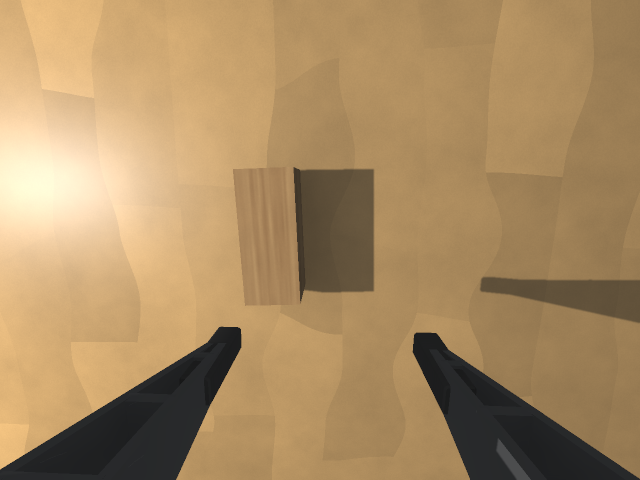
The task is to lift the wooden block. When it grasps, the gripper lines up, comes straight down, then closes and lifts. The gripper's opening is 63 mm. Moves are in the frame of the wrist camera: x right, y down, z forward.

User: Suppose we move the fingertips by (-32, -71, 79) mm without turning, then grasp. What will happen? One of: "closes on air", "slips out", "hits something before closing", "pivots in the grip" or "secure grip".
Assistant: secure grip

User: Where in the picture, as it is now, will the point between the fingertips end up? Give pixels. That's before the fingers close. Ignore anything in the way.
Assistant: (273, 186)
